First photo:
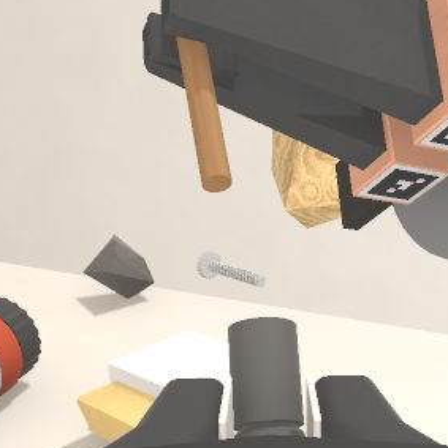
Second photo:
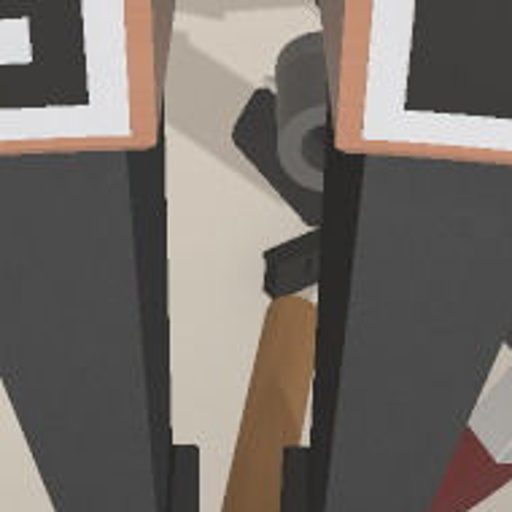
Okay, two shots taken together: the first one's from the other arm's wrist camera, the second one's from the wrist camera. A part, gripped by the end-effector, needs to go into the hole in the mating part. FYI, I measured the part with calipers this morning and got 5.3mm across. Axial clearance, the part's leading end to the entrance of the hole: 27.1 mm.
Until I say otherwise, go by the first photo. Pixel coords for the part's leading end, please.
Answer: (217, 183)
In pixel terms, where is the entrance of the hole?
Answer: (262, 327)
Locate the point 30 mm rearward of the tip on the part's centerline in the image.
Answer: (192, 50)
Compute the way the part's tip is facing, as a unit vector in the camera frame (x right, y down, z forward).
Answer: [0.18, 0.91, -0.37]
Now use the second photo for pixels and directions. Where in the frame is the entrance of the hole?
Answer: (330, 149)
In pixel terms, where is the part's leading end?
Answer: (293, 317)
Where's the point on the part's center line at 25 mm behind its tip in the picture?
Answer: (256, 502)
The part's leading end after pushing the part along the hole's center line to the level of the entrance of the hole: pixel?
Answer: (287, 184)
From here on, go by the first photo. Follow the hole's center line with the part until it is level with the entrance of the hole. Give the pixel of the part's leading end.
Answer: (224, 333)
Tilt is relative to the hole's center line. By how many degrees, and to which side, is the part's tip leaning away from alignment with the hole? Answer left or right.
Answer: 6 degrees, right
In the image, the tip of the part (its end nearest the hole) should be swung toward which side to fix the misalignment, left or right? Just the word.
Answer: left
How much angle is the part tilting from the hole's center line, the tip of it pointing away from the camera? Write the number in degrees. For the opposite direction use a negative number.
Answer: -6
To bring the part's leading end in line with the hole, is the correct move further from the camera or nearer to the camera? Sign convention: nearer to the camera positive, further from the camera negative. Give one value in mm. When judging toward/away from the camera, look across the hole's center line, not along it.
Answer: 1.9
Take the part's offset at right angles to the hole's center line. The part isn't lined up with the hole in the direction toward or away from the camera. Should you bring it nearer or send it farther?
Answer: Nearer
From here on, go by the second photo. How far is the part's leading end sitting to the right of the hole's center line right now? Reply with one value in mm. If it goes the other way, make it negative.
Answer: -4.8
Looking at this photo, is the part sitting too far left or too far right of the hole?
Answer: It's sitting too far left.
